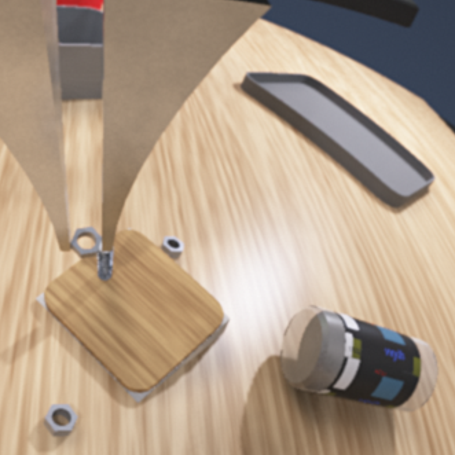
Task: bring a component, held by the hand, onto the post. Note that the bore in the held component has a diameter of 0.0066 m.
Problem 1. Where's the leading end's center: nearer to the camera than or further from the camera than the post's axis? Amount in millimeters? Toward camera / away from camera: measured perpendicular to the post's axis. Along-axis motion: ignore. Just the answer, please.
Nearer, 1.1 mm
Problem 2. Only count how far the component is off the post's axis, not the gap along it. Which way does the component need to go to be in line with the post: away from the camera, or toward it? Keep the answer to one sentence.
It needs to go away from the camera.
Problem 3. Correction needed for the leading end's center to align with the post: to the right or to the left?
Right
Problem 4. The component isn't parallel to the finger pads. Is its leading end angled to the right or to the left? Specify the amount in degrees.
Left, 6°
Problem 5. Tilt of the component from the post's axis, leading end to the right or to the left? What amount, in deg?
Left, 6°
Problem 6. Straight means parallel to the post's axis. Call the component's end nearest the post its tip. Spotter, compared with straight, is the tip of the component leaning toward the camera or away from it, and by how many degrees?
Away from the camera, 14°
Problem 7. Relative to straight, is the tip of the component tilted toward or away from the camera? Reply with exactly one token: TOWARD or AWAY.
AWAY
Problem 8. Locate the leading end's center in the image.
(85, 245)
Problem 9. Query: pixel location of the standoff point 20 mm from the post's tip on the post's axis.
(106, 212)
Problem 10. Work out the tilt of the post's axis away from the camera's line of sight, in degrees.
35°
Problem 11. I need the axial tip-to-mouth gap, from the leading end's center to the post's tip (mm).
2.5 mm
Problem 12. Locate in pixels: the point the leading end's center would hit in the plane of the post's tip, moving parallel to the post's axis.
(85, 249)
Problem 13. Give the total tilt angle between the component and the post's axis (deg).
15°
